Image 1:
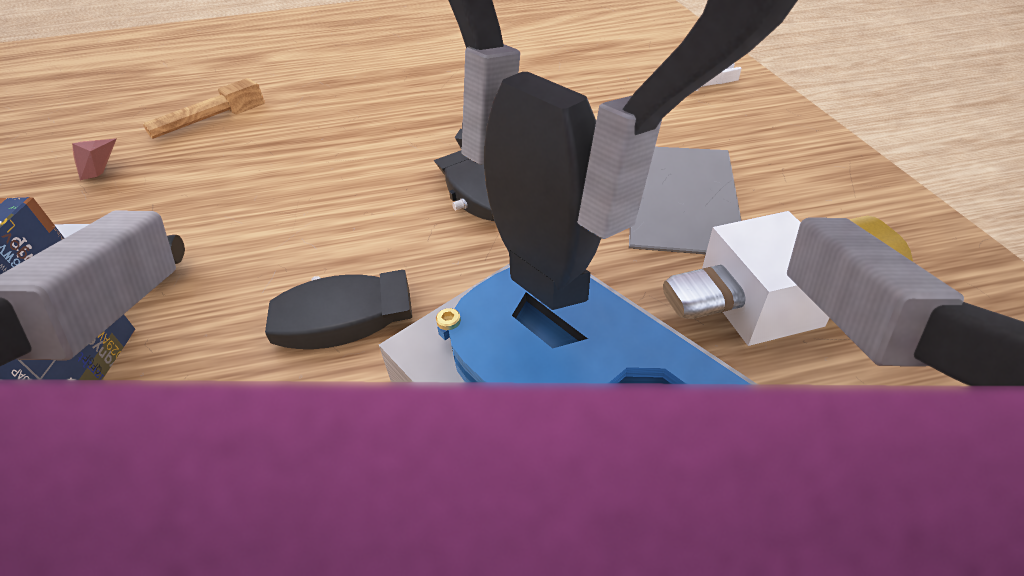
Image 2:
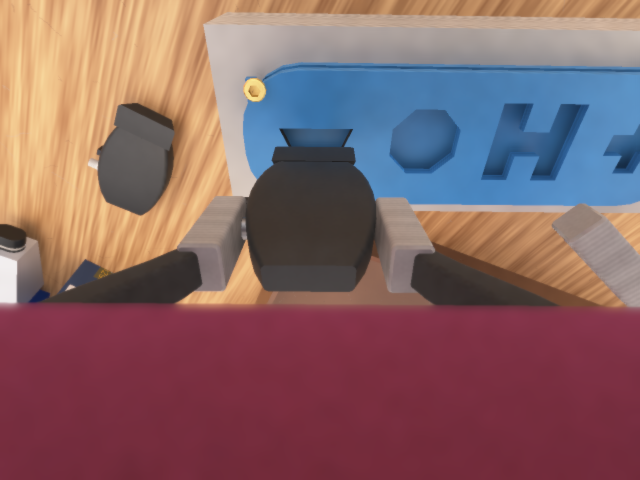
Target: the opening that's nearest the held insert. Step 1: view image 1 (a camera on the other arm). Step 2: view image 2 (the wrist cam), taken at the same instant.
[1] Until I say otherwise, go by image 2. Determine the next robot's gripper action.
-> It's lined up and straight, so slide it straight in.
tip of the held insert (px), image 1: [543, 287]
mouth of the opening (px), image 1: [543, 322]
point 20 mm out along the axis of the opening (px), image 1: [543, 267]
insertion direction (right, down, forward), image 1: [0.05, 0.72, 0.69]
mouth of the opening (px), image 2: [316, 142]
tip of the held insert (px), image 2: [314, 159]
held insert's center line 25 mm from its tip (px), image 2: [312, 202]
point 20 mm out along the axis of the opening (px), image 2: [314, 169]
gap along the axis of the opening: 13.3 mm
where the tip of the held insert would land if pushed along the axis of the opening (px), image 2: [315, 141]
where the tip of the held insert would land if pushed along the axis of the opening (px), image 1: [543, 322]
